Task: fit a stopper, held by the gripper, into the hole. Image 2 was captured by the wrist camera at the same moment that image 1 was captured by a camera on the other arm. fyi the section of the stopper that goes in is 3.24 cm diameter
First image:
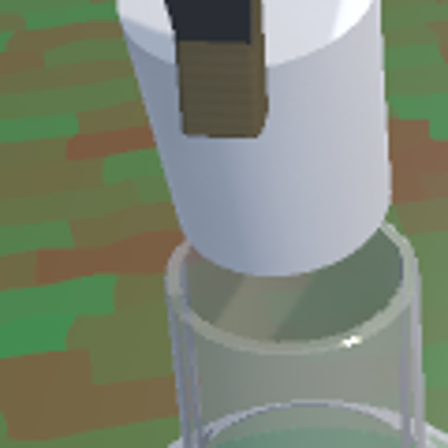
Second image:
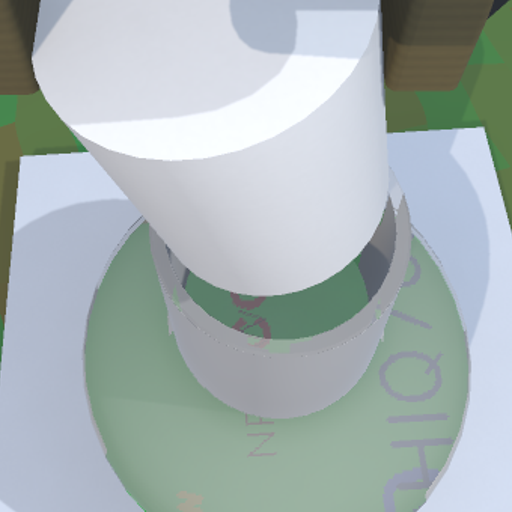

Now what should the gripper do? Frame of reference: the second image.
Tilt the stopper's top 11° right, pivoting on its leading end. Move the stopper 1.6 mm right. Then guide it straight in.
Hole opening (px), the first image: (290, 269)
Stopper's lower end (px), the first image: (283, 195)
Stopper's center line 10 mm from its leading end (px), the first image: (274, 143)
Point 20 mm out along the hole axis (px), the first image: (281, 153)
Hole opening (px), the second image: (279, 220)
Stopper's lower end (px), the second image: (268, 178)
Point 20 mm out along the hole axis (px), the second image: (281, 156)
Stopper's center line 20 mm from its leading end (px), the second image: (236, 97)
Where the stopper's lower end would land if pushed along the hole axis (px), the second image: (267, 220)
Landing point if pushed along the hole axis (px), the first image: (289, 276)
